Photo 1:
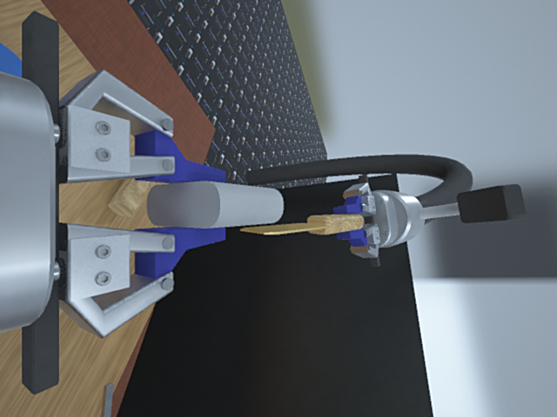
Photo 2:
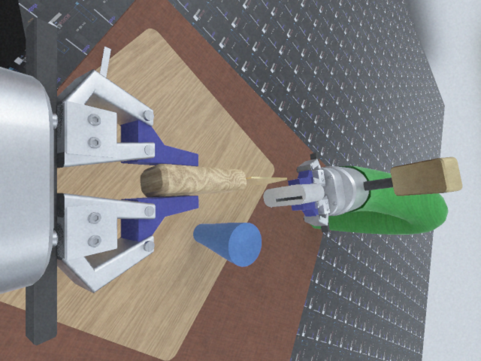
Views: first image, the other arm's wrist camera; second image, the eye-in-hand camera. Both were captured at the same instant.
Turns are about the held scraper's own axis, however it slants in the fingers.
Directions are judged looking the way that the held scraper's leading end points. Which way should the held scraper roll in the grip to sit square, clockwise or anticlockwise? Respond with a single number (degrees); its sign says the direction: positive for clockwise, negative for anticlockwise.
10.6
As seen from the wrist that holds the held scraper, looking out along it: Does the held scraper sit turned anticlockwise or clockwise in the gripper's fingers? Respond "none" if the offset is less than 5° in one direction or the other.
anticlockwise
